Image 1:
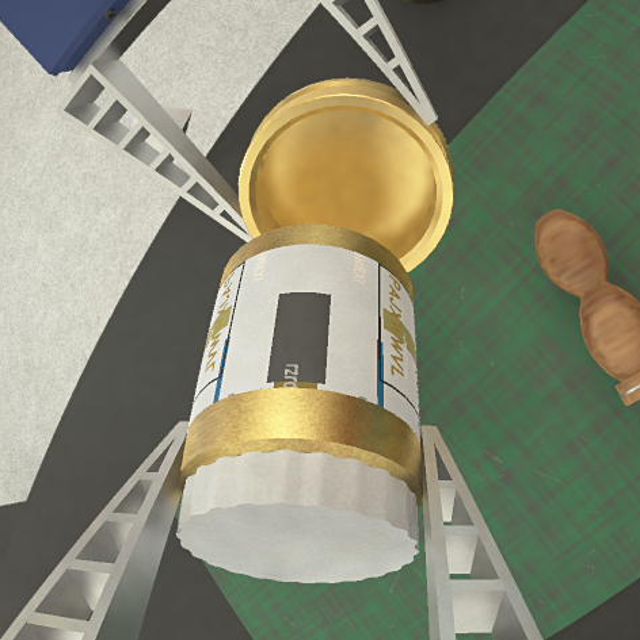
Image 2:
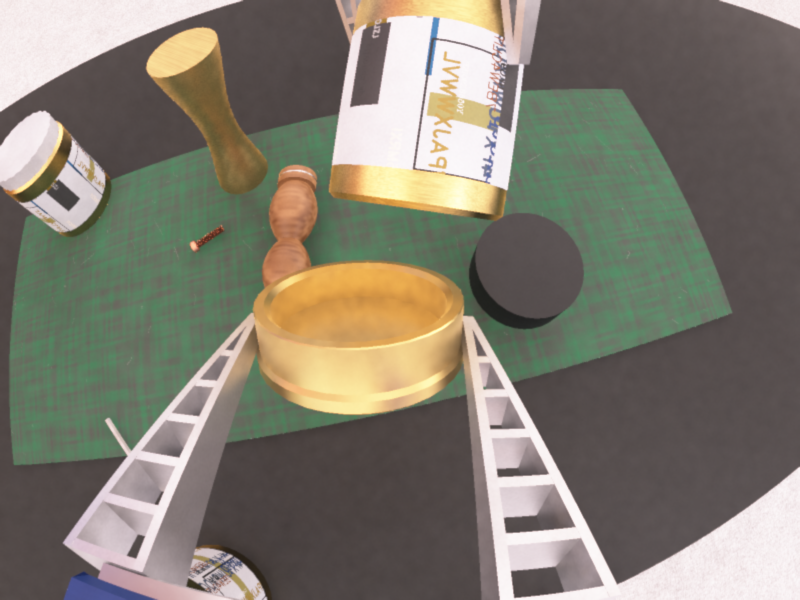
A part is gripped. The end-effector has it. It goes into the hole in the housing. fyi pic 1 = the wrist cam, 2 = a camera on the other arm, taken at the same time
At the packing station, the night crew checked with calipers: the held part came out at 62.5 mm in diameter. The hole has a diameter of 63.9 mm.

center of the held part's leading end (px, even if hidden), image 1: [316, 294]
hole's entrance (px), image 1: [344, 198]
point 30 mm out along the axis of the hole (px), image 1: [338, 235]
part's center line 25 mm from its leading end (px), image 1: [311, 354]
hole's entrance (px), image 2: [357, 294]
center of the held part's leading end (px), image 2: [415, 207]
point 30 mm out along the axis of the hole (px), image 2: [354, 211]
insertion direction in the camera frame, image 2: [0.00, 0.90, 0.43]
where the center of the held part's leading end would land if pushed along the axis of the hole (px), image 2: [414, 282]
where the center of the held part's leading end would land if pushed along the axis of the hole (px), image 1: [324, 253]

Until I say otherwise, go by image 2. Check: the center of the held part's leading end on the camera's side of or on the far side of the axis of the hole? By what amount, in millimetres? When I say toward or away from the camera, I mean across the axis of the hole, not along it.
10.5 mm to the far side

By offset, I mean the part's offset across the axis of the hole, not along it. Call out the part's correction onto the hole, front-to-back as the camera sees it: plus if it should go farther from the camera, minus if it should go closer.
-10.5 mm

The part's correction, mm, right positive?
-20.9 mm

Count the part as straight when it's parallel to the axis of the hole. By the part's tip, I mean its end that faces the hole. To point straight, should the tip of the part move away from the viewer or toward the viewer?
away

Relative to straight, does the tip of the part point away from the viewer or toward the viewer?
toward

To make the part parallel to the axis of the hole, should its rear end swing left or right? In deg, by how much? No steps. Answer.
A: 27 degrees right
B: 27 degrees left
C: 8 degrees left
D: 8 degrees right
C

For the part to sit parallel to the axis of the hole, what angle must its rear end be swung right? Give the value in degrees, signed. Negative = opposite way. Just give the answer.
-8
